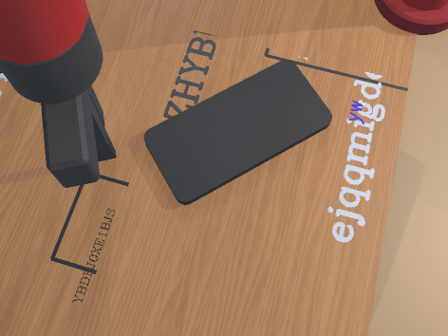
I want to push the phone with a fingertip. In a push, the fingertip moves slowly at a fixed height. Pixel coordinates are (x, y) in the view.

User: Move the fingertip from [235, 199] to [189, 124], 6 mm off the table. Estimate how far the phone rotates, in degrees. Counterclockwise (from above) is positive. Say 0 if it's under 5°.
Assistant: -38
